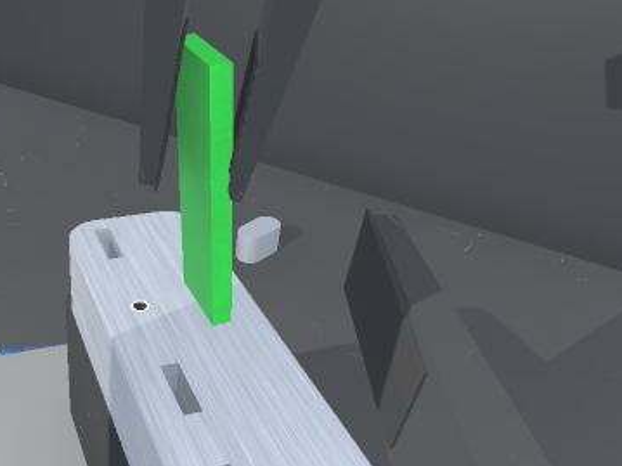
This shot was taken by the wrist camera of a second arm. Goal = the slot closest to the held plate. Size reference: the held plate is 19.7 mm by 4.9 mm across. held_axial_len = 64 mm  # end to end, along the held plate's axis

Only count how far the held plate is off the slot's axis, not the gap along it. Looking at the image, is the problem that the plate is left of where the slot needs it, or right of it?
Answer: It's right of it.
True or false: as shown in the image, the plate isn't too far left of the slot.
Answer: True
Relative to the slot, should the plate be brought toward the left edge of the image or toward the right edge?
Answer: It should be brought toward the left edge.
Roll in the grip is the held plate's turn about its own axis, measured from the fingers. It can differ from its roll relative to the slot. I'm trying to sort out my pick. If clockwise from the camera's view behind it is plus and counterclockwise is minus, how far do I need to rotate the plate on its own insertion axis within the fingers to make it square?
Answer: 25.5°
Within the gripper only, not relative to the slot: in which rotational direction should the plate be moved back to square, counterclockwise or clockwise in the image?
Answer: Clockwise
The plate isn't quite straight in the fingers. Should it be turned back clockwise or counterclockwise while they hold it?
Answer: It should be turned back clockwise, 25.5 degrees.
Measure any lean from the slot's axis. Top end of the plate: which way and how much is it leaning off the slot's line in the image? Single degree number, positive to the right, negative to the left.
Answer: -4.9°
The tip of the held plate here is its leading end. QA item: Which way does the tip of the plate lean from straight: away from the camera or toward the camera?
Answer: The tip leans 2.0° away from the camera.
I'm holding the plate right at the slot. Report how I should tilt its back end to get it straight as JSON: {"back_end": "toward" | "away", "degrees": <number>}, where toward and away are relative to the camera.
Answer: {"back_end": "away", "degrees": 2.0}
